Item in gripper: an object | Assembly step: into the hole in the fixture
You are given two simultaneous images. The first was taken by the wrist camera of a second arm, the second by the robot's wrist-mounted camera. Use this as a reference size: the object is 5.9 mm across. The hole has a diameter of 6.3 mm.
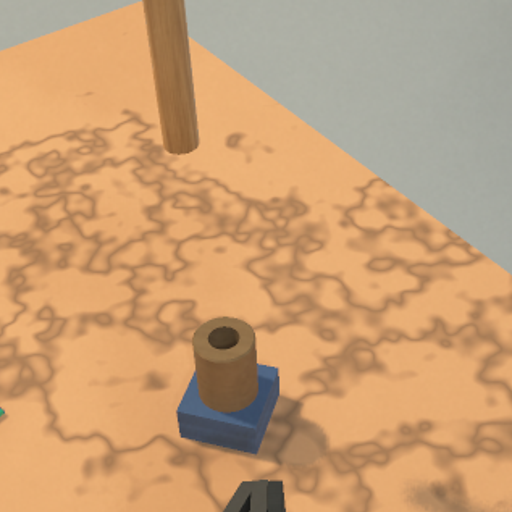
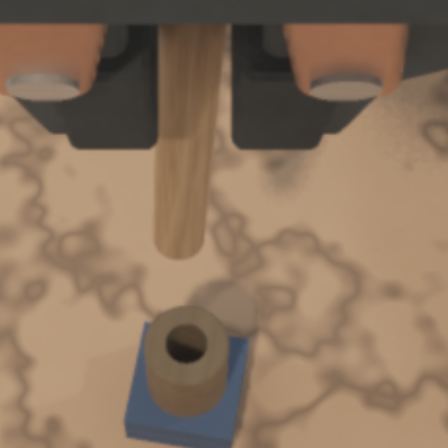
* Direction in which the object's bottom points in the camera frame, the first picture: [0.08, 0.63, 0.77]
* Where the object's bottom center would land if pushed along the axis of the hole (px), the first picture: (203,334)
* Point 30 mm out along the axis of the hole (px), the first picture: (213,217)
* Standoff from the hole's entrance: 44 mm
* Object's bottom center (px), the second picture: (178,237)
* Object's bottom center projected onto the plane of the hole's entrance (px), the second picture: (182,370)
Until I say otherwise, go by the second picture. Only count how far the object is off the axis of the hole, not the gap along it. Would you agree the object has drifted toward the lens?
Yes
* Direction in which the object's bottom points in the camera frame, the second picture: [-0.04, 0.40, 0.92]
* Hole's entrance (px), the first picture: (223,337)
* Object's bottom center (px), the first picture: (181,143)
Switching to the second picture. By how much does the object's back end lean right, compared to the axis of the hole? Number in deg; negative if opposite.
2
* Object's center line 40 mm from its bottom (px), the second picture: (191,30)
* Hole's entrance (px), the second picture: (186,343)
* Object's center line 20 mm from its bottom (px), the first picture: (166,27)
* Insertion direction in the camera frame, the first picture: [0.08, 0.66, 0.75]
